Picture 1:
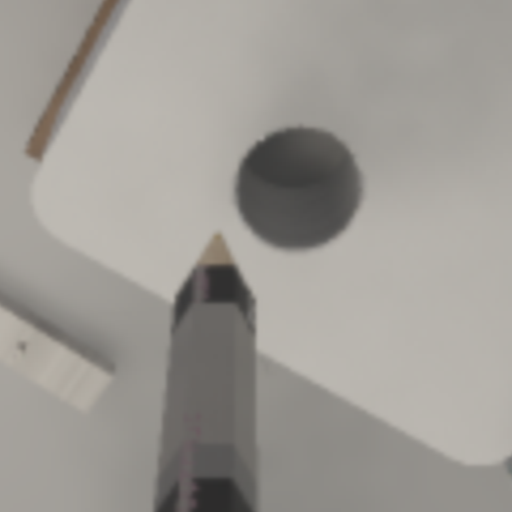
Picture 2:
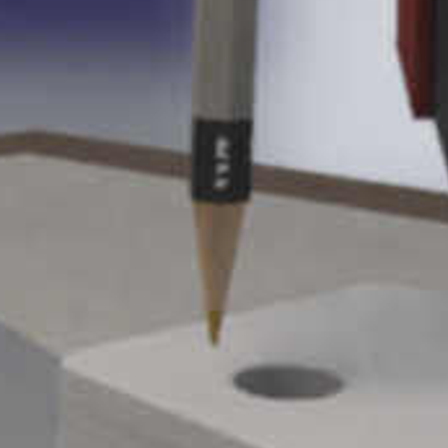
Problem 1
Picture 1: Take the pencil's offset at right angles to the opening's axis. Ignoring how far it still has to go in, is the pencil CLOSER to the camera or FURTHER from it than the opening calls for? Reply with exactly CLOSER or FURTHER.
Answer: FURTHER
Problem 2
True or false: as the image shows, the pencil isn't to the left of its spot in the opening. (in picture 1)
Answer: False
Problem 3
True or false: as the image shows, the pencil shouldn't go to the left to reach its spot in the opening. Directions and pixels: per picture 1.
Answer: True
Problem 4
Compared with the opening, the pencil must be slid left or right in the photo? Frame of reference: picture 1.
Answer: Right
